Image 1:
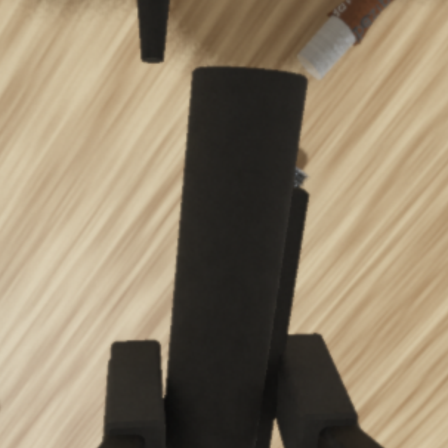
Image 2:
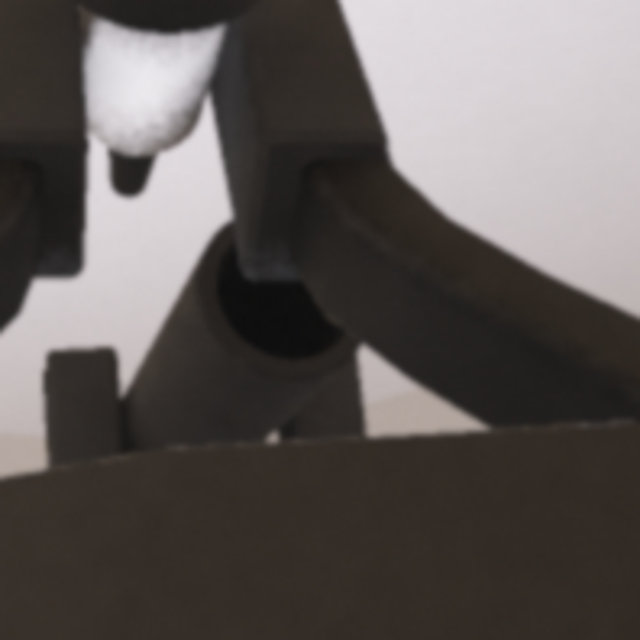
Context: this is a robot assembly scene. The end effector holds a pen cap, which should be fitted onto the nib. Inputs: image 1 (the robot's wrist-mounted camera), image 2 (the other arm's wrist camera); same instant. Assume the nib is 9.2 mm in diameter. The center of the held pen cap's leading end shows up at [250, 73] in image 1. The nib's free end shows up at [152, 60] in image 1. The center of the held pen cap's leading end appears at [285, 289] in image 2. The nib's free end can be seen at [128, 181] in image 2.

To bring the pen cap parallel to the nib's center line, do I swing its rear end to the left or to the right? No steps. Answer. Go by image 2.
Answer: Right

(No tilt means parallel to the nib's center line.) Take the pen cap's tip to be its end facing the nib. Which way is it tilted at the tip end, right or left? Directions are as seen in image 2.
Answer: right

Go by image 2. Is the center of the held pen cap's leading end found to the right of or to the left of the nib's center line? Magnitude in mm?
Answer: 12.4 mm right

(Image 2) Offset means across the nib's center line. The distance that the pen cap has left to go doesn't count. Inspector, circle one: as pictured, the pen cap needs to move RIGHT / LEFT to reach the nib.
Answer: Left

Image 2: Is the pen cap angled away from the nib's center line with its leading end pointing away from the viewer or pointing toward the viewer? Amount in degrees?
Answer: 6° toward

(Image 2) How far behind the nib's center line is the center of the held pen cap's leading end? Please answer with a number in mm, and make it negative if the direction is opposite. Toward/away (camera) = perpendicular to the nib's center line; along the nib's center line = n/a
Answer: -3.6

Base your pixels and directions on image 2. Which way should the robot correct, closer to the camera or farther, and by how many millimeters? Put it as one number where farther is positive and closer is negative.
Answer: +3.6 mm

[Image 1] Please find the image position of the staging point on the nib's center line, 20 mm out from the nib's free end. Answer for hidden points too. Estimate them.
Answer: [150, 234]

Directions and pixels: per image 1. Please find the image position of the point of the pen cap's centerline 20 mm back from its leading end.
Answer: [228, 258]

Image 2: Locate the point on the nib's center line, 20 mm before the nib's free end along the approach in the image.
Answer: [112, 302]

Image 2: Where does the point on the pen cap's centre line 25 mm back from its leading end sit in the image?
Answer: [216, 380]

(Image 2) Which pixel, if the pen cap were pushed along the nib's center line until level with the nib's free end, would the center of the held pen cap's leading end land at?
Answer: [292, 272]

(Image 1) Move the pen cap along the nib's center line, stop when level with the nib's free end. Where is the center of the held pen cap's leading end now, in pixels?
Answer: [251, 45]
